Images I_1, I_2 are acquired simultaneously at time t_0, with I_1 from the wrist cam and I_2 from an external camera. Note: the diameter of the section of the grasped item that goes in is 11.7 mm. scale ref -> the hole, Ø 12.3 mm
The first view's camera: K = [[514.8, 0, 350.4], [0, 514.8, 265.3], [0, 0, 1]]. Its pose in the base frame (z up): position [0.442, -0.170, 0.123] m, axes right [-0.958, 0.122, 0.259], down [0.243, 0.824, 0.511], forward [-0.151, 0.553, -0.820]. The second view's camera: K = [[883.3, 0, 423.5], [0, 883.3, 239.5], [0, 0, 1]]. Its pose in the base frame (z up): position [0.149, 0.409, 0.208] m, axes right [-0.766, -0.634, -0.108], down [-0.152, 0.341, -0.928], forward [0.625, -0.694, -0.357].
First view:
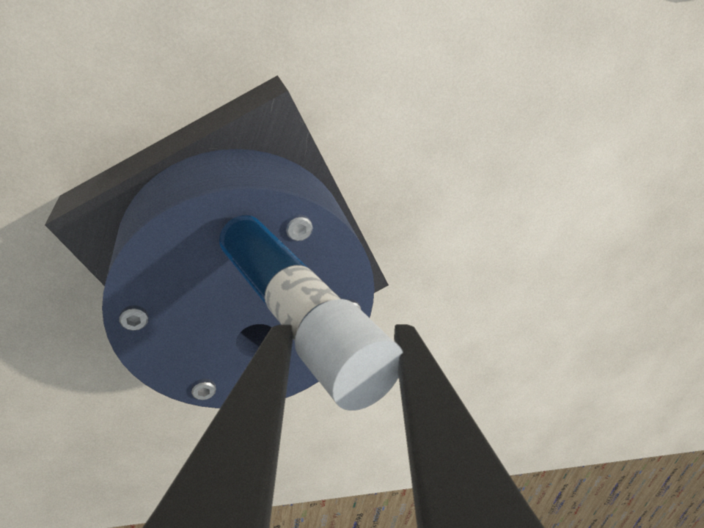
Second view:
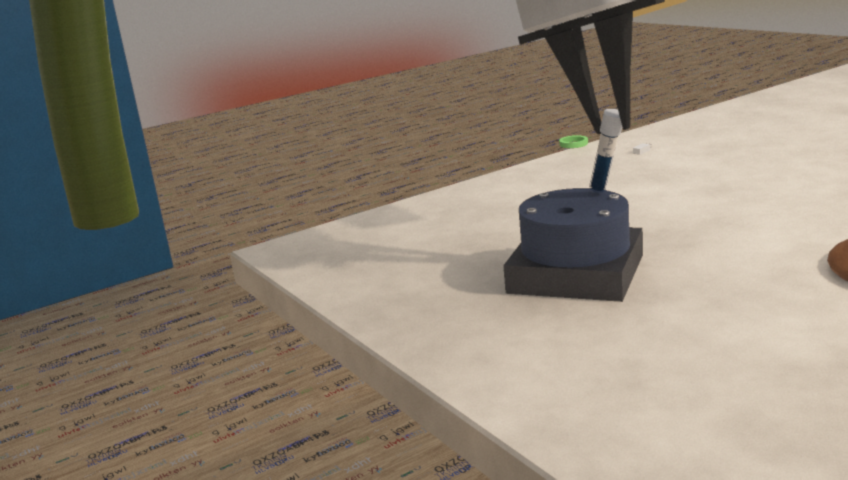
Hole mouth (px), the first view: [257, 340]
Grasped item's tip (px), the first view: [240, 235]
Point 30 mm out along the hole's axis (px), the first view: [271, 418]
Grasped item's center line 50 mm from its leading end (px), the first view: [345, 349]
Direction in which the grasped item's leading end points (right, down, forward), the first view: [-0.52, -0.45, 0.73]
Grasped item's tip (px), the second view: [597, 188]
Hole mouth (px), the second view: [565, 210]
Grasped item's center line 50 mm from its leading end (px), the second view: [612, 123]
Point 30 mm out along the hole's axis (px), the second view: [562, 167]
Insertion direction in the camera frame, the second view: [0.11, 0.93, 0.36]
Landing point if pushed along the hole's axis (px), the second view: [597, 194]
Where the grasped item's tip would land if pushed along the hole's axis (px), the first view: [239, 228]
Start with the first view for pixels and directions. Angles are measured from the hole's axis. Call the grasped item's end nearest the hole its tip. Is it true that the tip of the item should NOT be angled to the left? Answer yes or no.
yes
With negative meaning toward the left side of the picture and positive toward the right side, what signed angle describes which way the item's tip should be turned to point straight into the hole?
+17°
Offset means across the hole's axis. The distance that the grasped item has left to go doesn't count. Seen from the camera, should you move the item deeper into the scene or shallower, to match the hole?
Deeper
